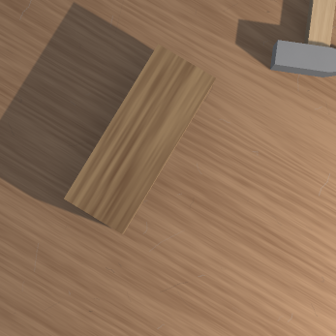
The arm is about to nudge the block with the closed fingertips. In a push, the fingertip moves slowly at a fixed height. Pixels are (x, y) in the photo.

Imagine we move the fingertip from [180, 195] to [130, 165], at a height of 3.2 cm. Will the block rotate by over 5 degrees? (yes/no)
yes
